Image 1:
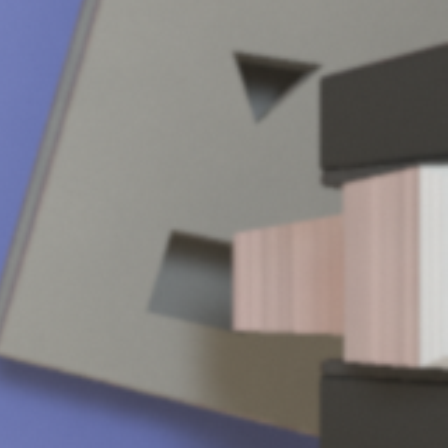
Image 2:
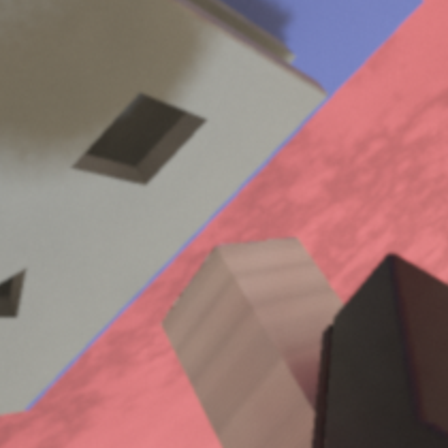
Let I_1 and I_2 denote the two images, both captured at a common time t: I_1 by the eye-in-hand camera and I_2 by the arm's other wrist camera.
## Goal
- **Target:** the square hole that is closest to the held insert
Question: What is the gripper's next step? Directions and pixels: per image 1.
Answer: Twist the held insert 15° clockwise, as seen from its back end. Shift the held insert 0.8 mm toward the top of the picture. Then guide it straight in.
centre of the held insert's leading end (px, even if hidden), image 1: (288, 281)
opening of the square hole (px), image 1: (207, 281)
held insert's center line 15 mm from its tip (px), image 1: (369, 276)
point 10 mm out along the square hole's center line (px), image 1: (241, 278)
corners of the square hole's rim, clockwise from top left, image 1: (171, 228), (270, 249), (243, 334), (145, 311)
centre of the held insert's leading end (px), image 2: (228, 273)
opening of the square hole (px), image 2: (143, 142)
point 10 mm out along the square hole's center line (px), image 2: (176, 199)
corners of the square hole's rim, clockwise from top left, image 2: (139, 92), (208, 119), (145, 185), (70, 168)
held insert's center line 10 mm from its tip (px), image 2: (274, 352)
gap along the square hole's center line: 21.9 mm
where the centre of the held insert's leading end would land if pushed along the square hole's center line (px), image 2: (147, 138)
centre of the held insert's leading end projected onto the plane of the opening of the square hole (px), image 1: (205, 286)
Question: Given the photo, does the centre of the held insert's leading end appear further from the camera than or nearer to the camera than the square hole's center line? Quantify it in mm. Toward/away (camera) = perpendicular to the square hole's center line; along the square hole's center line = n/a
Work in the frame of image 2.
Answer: 0.4 mm nearer
